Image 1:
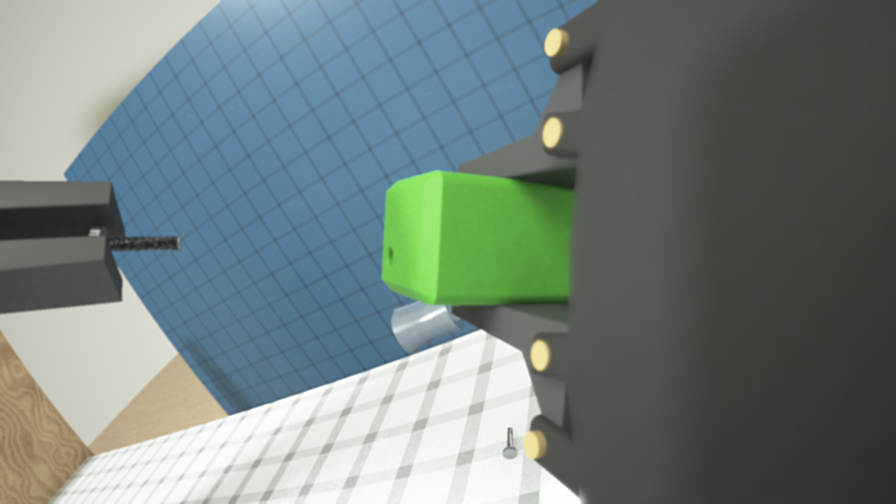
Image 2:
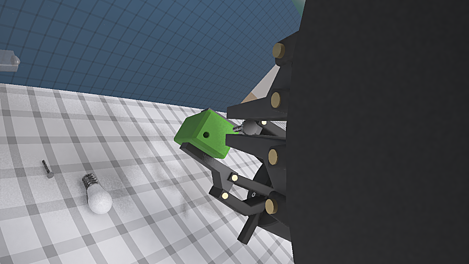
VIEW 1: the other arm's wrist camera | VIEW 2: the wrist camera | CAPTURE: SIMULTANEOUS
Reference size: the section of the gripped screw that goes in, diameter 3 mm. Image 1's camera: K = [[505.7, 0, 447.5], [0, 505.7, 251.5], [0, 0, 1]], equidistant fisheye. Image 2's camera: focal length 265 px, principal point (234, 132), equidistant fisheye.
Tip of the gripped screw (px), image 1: (180, 243)
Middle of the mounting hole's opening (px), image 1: (389, 257)
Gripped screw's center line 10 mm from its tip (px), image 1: (132, 243)
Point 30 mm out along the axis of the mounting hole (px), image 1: (244, 252)
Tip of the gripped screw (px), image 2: (235, 129)
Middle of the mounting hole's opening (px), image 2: (206, 135)
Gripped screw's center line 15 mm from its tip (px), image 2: (247, 127)
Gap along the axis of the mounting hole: 43 mm
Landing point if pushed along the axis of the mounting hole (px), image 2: (206, 132)
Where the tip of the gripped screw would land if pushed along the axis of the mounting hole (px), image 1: (388, 251)

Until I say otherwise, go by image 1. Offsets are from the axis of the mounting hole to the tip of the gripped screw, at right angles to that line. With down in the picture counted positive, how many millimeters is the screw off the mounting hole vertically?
-1 mm

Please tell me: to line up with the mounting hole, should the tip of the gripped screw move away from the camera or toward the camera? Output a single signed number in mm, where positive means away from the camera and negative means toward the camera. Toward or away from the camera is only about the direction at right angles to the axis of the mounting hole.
-1

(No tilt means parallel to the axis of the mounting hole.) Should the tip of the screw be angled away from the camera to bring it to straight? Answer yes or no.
yes

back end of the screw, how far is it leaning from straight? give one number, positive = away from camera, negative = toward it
+4°

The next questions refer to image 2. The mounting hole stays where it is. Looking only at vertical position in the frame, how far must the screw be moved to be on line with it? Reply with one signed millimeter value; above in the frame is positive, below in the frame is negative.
-1 mm
